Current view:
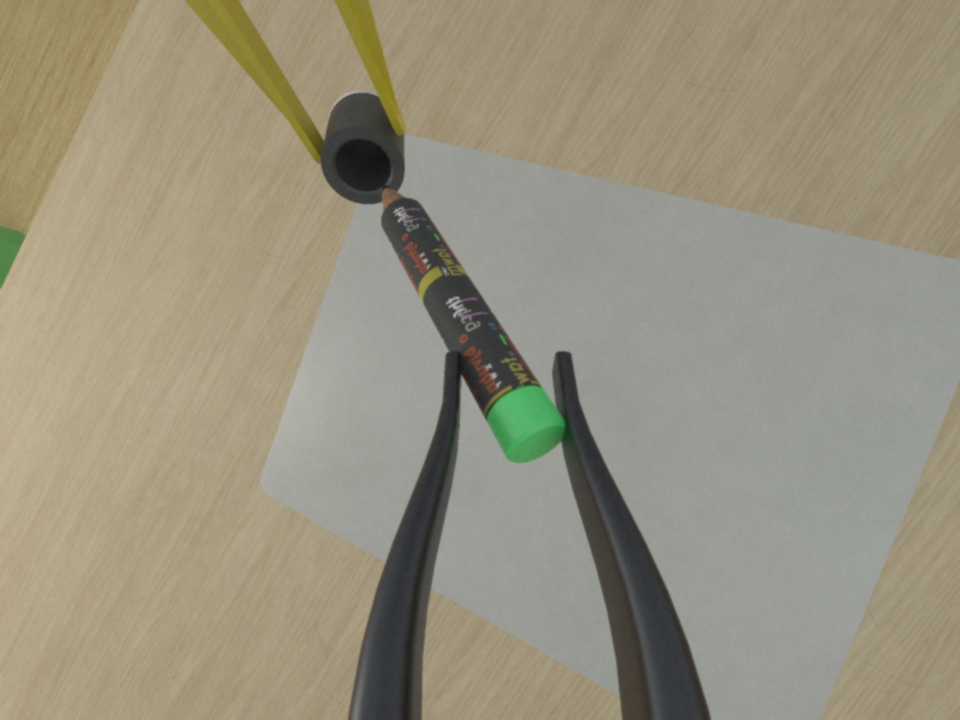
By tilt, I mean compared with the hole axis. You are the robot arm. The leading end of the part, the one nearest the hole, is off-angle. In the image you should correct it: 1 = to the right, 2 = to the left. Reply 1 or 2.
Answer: 1
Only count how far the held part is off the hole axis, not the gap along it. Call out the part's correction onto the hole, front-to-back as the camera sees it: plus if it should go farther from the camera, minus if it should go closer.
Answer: -1.8 mm
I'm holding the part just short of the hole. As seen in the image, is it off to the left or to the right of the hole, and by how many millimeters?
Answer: To the right, 8.7 mm
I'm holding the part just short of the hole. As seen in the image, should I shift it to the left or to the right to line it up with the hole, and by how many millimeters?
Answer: To the left, 8.7 mm
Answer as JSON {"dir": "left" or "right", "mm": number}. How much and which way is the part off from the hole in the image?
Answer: {"dir": "right", "mm": 8.7}
